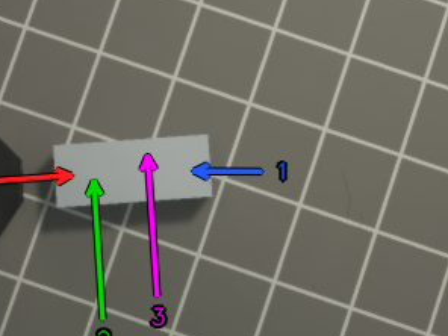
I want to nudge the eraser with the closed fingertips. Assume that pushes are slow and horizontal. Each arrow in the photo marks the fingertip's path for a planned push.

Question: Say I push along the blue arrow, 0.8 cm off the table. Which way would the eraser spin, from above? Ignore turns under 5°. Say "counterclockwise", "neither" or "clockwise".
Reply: neither
